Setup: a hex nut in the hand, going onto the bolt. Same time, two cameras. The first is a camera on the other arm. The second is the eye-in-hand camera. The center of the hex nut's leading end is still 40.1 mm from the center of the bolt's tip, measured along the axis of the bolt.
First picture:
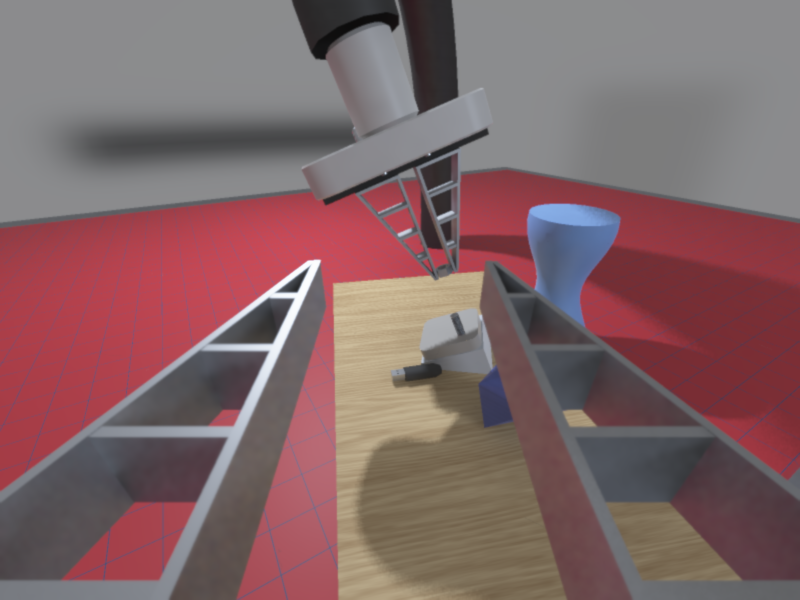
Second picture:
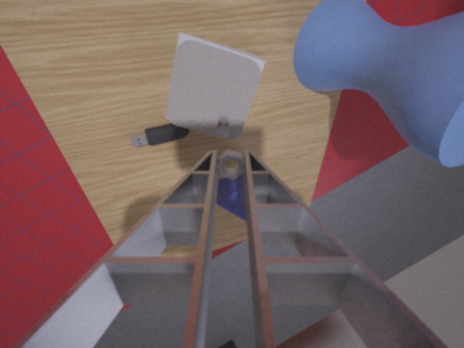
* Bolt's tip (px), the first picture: [454, 314]
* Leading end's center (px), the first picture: [445, 274]
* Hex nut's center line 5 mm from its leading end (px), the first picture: [443, 269]
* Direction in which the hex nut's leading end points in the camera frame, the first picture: [0.36, 0.85, 0.38]
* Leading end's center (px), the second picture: [230, 161]
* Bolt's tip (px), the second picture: [222, 131]
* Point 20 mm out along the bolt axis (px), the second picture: [221, 144]
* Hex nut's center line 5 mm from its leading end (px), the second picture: [230, 165]
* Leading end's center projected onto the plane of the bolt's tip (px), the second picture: [230, 131]
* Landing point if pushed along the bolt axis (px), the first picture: [459, 312]
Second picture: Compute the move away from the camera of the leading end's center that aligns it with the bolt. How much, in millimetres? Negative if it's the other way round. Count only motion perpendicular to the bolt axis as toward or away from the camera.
-0.1
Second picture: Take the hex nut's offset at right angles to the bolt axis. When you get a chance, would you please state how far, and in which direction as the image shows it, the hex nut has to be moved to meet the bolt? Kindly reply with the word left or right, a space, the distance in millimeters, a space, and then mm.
left 5.4 mm
